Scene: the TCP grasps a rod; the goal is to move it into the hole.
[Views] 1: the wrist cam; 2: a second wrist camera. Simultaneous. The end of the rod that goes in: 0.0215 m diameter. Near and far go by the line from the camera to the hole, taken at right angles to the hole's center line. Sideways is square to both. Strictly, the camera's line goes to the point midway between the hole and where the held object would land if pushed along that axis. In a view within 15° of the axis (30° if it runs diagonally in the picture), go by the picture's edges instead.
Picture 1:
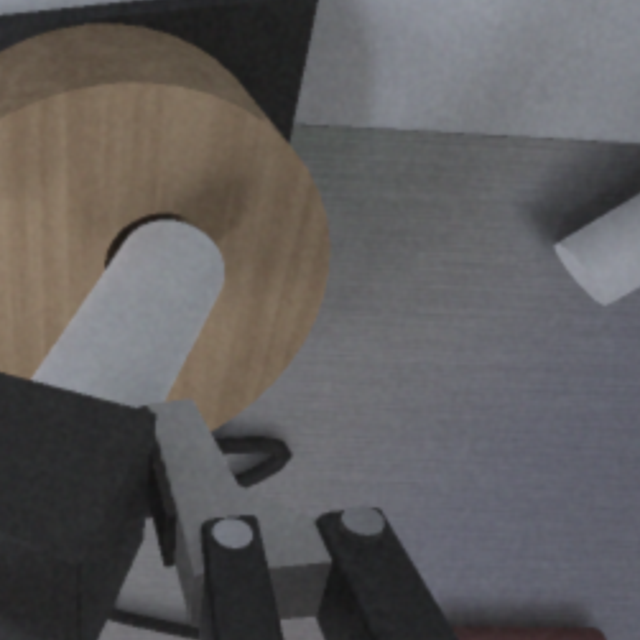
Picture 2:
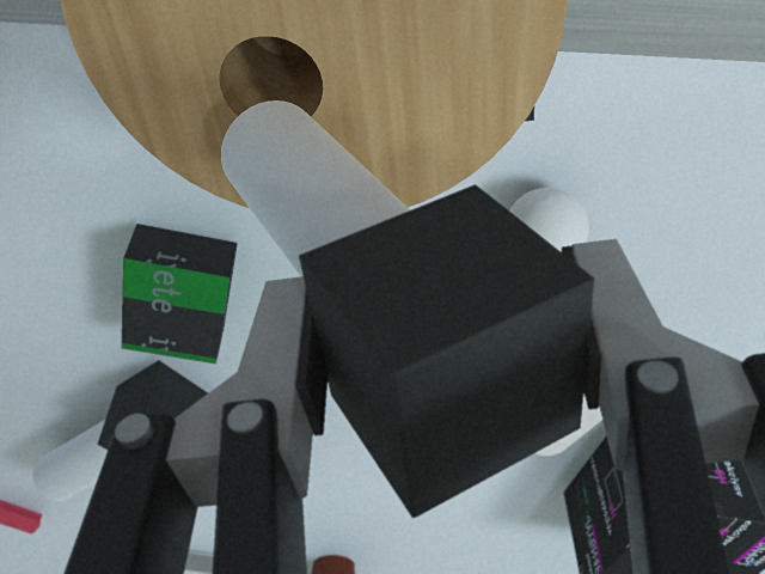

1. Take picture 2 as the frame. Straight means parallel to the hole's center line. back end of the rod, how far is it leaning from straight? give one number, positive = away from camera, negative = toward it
-14°
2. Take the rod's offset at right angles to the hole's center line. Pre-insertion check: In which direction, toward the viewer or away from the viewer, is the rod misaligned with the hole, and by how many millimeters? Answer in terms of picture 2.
Away from the viewer, 6.0 mm
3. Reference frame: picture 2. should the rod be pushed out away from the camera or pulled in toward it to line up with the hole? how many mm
pulled in toward the camera, 6.0 mm
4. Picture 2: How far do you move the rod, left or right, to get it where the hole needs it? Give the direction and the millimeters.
2.7 mm left
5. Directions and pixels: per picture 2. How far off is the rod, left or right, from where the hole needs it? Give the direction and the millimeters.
2.7 mm right
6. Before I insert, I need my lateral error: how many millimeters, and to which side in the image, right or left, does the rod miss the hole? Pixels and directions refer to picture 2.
2.7 mm, right
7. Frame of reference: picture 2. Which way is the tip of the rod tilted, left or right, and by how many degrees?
Left, 25 degrees
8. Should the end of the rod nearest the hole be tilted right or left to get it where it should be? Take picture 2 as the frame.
right
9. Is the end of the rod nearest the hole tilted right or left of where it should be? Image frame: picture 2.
left
